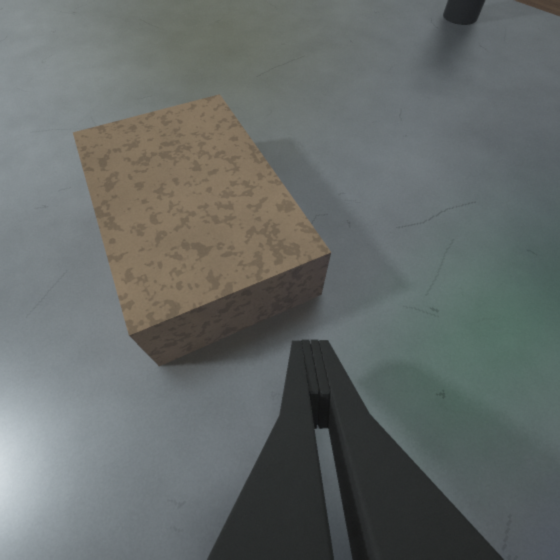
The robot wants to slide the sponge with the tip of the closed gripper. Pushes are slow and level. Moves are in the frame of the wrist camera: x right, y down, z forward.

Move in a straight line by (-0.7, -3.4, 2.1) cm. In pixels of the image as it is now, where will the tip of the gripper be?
(284, 251)

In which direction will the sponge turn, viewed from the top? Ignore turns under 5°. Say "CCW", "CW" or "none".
CCW

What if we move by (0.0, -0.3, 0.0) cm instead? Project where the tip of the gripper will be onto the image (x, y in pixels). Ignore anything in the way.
(309, 345)

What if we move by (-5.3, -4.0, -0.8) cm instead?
(124, 220)
